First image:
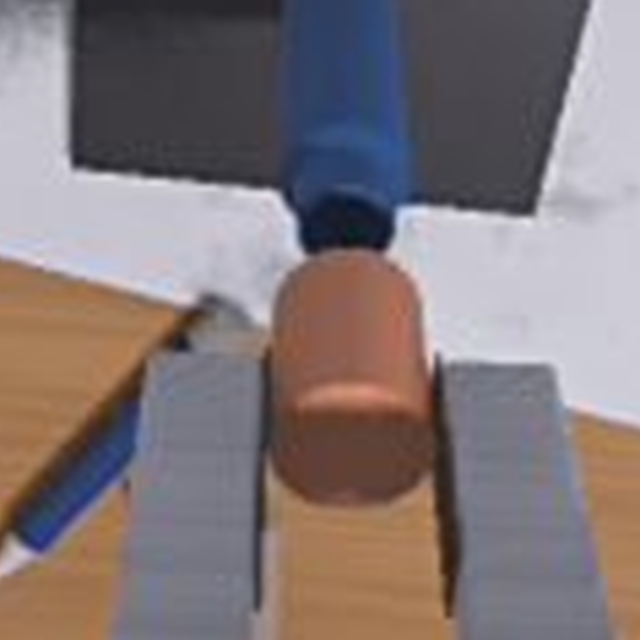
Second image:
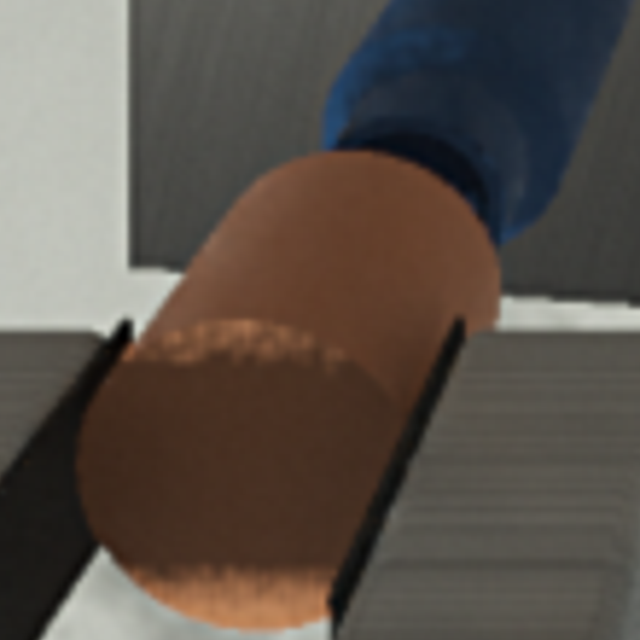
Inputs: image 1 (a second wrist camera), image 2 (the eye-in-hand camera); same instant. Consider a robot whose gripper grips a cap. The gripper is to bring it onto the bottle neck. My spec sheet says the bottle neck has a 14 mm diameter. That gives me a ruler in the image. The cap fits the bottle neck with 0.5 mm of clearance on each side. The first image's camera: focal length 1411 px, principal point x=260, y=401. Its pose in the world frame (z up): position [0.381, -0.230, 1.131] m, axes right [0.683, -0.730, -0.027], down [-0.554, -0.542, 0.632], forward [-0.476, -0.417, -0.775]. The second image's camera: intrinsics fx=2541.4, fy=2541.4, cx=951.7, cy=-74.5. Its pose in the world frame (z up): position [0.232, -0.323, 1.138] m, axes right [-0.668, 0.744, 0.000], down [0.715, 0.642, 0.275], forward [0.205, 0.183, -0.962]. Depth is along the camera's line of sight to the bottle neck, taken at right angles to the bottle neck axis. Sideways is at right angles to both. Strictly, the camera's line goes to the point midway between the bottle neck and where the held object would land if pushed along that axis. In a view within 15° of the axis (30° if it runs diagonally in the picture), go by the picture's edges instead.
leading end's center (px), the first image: x=346, y=310
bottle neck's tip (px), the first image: x=345, y=229
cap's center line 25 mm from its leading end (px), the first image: x=351, y=439
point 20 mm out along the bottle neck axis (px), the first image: x=348, y=315
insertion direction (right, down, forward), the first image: [0.03, -0.63, 0.77]
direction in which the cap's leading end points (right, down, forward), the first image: [0.03, -0.64, 0.77]
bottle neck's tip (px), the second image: x=410, y=205
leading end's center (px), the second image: x=357, y=285
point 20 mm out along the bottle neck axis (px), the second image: x=346, y=322
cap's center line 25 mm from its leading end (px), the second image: x=257, y=463
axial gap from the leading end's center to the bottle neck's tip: 17 mm
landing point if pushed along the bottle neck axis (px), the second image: x=410, y=188
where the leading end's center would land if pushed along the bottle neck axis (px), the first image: x=344, y=237
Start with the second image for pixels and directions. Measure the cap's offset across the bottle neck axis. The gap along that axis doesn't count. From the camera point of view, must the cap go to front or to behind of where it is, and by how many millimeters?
To behind, 1 mm
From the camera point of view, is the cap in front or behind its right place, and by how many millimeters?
In front, 1 mm
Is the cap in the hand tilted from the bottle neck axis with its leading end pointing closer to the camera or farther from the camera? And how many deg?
farther, 0.5 degrees
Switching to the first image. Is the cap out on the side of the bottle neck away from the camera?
Yes
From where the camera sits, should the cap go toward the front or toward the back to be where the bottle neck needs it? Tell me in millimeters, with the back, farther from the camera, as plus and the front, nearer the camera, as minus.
-1 mm
